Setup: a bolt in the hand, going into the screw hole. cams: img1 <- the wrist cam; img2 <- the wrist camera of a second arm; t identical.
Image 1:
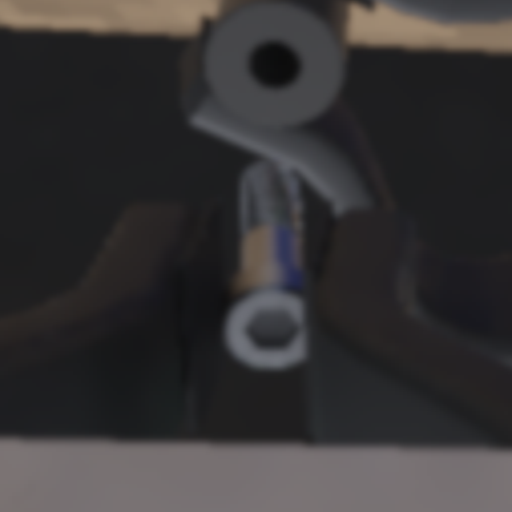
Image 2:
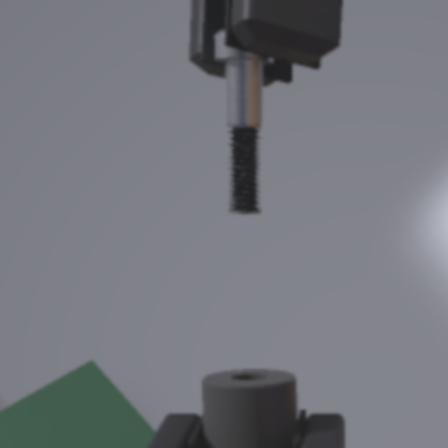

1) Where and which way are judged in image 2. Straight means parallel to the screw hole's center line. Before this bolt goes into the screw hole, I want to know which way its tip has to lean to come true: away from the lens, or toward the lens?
Toward the lens
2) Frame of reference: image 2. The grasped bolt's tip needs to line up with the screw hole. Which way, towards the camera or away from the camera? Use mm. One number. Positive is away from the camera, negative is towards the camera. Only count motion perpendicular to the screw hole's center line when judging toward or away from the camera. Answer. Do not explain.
2.0
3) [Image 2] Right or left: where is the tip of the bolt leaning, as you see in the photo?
left
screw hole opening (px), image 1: (274, 65)
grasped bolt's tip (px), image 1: (270, 182)
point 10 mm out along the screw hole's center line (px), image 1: (267, 100)
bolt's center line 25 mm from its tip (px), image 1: (272, 310)
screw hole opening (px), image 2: (249, 376)
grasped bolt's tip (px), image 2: (244, 213)
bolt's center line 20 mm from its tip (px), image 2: (244, 88)
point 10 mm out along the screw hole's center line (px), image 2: (247, 322)
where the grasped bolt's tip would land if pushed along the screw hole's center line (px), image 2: (250, 378)
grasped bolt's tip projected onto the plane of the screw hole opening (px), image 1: (290, 70)
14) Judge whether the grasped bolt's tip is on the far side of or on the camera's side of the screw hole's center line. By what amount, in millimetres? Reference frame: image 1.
far side, 0.3 mm
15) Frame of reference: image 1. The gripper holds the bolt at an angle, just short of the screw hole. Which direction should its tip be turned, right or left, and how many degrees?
Right, 5 degrees
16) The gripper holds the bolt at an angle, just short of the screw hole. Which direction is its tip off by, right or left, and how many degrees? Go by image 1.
Left, 5 degrees
